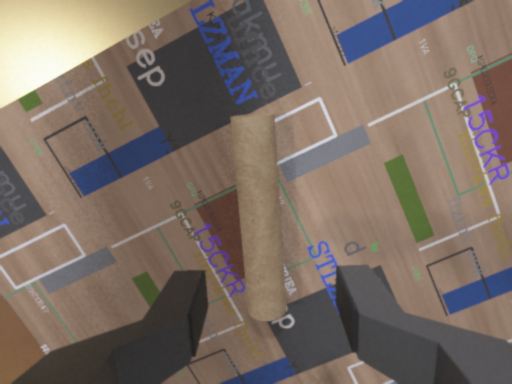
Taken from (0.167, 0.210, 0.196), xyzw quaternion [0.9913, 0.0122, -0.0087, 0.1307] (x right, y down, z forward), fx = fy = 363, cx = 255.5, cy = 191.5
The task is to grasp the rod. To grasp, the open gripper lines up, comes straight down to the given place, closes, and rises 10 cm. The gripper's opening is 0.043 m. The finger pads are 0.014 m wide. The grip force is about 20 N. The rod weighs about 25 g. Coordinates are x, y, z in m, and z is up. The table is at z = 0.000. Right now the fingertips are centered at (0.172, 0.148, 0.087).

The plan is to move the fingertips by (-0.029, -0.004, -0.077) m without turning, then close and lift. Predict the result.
A finger hits the rod on the way in.
